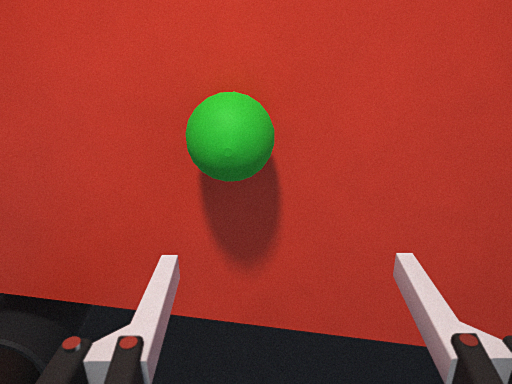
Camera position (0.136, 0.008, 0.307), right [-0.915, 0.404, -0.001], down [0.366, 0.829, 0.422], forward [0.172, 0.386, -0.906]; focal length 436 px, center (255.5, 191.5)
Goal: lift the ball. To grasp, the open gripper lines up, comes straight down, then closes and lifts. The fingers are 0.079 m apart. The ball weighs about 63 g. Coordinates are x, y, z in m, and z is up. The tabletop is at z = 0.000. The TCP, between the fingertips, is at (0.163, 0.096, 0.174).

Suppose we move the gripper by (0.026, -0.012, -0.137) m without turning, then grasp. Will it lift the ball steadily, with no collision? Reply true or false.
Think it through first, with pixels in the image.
Open fingertips: (168, 144) and (289, 143)
Their height above the table: 0.037 m
Way in: clear.
The fingers overlap it by 0.022 m from their tips.
Width at the pads: 0.055 m
Once gripped, the pads press on it about 10° from head-on.
Weight: about 63 g
Center of mass: (230, 137), 0.002 m horizontally from the middle of where it's gripped
The pads can hold that.
Answer: true

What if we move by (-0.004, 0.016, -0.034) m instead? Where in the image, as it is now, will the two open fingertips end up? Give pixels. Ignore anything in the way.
(216, 245) and (391, 244)

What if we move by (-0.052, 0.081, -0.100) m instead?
(339, 245) and (465, 243)

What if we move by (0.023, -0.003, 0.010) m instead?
(111, 298) and (335, 296)

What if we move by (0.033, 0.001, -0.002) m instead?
(103, 294) and (309, 292)

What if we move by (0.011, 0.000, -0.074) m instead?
(184, 192) and (334, 190)

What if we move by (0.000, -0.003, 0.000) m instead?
(175, 260) and (392, 258)
